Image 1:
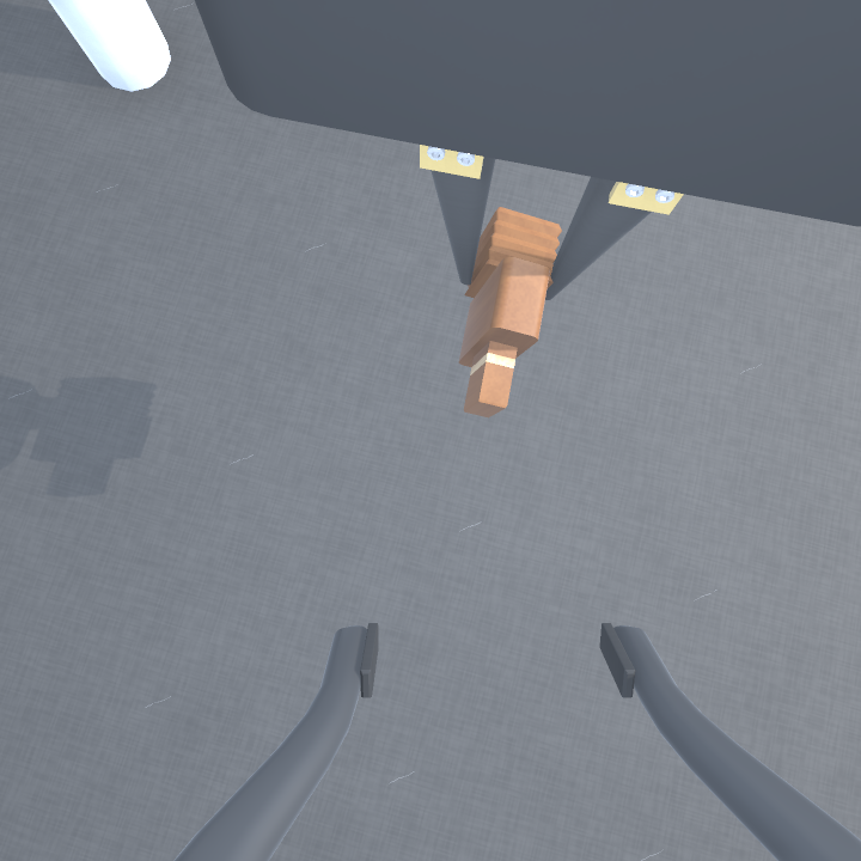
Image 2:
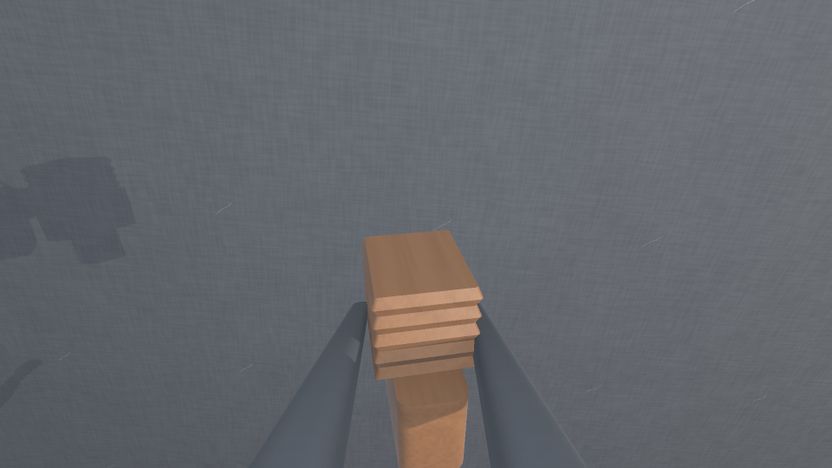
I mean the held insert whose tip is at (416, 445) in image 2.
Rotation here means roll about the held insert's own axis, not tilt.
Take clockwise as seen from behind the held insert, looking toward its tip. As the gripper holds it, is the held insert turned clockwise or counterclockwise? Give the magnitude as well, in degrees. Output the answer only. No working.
10 degrees counterclockwise
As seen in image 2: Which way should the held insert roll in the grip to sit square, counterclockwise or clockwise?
Clockwise
